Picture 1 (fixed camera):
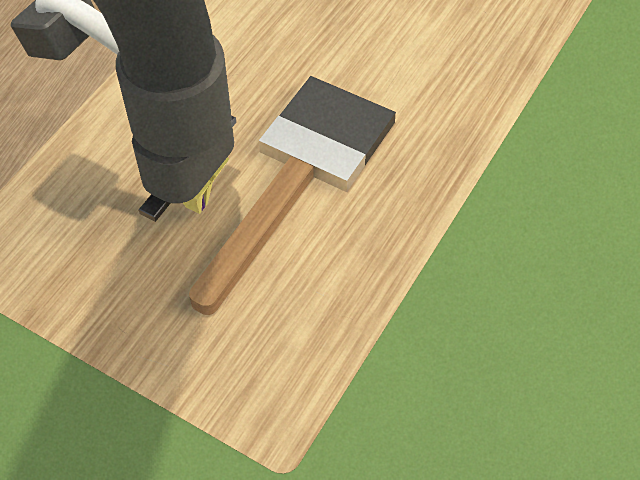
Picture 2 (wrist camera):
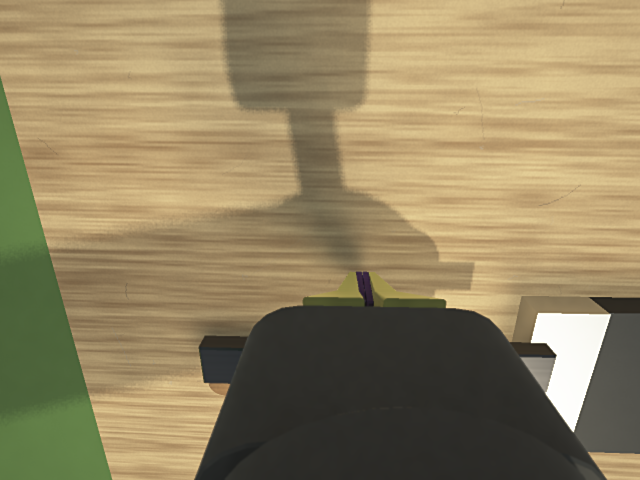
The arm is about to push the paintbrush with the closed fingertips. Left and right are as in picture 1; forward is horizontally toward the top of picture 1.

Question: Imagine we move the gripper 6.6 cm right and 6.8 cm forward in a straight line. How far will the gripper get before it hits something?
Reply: About 6.1 cm
